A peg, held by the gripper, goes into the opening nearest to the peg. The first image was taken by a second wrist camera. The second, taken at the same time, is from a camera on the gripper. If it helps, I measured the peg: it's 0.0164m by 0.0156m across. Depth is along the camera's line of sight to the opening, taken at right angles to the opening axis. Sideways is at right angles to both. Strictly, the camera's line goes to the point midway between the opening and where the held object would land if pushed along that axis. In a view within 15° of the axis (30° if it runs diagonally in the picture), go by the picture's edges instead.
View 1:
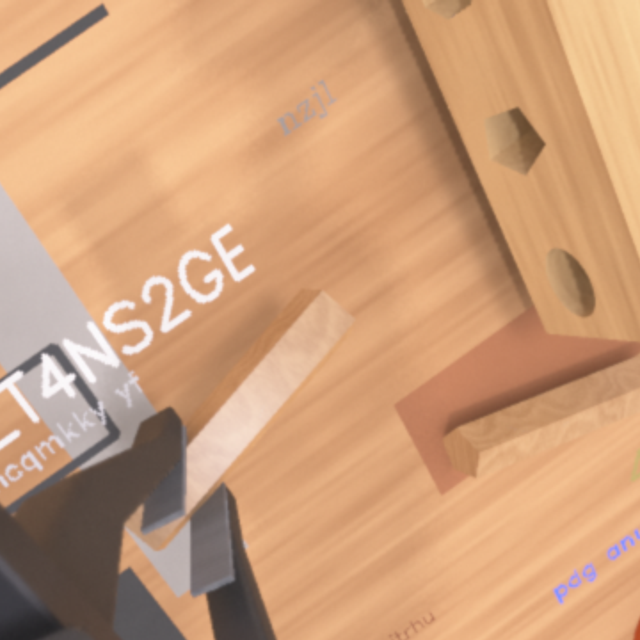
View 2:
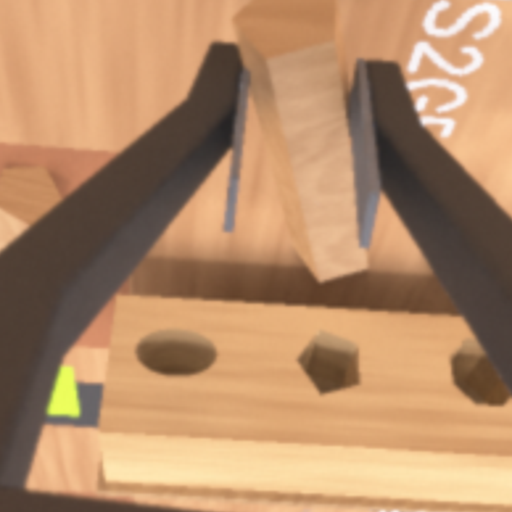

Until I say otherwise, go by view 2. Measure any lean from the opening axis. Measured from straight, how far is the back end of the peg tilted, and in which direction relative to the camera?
5°, toward the camera
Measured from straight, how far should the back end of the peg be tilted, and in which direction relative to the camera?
5°, away from the camera
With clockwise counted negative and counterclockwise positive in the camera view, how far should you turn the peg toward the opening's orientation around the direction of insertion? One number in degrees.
+3°
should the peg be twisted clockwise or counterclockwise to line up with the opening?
counterclockwise
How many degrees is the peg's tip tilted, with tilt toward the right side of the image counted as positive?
13°
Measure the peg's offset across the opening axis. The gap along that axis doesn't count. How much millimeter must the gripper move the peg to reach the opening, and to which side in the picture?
8 mm to the right
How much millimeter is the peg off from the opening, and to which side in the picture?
8 mm to the left
